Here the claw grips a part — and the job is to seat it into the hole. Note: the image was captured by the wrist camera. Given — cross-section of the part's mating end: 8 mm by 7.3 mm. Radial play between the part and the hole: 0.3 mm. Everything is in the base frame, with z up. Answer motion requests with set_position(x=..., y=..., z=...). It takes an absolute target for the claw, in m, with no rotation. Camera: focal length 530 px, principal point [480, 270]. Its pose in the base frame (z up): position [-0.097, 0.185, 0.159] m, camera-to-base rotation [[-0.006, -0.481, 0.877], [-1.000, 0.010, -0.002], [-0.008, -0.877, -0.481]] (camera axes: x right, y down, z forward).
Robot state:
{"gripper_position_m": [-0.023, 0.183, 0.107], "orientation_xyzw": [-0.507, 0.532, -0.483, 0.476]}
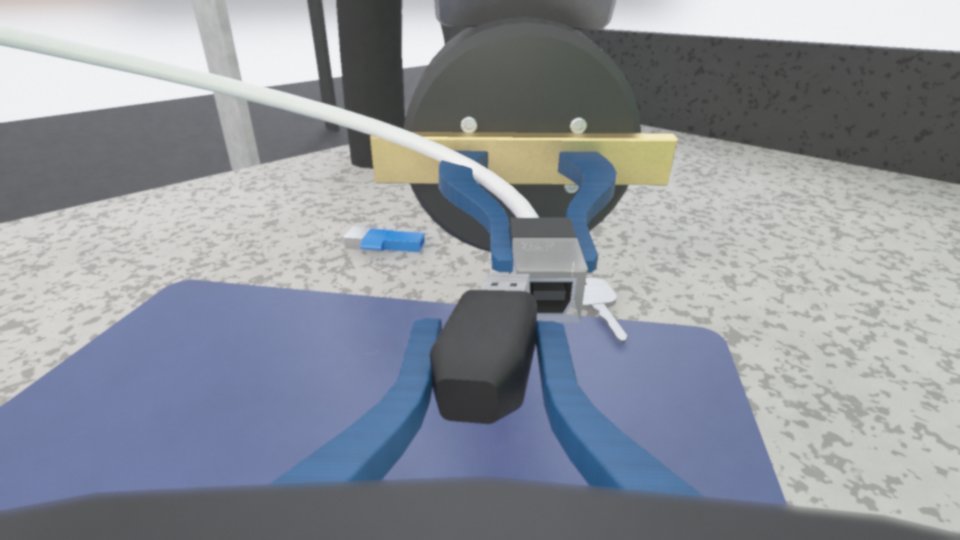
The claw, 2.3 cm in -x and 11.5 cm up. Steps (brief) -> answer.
Now at [-0.023, 0.183, 0.107]
Move by [-0.023, 0.000, 0.115]
x: -0.023 - 0.023 = -0.046
y: 0.183 + 0.000 = 0.183
z: 0.107 + 0.115 = 0.222
Answer: set_position(x=-0.046, y=0.183, z=0.222)
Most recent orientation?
[-0.507, 0.532, -0.483, 0.476]
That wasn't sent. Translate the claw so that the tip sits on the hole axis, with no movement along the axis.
set_position(x=-0.023, y=0.175, z=0.104)
